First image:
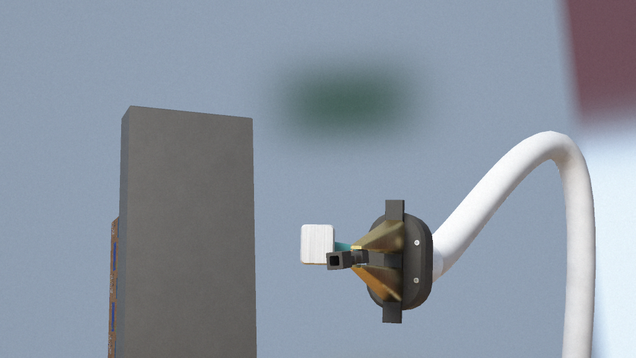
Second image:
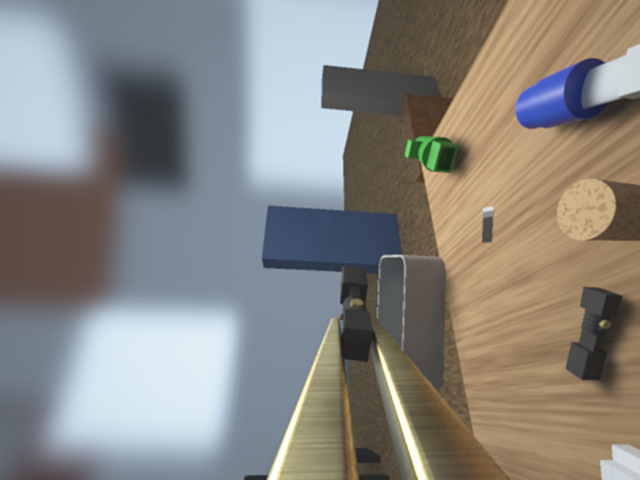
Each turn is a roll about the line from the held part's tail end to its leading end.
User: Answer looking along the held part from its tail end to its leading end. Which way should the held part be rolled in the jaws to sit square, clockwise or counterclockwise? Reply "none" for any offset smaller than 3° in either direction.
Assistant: Counterclockwise
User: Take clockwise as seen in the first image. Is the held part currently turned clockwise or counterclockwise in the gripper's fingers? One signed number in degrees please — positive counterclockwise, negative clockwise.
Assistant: 6
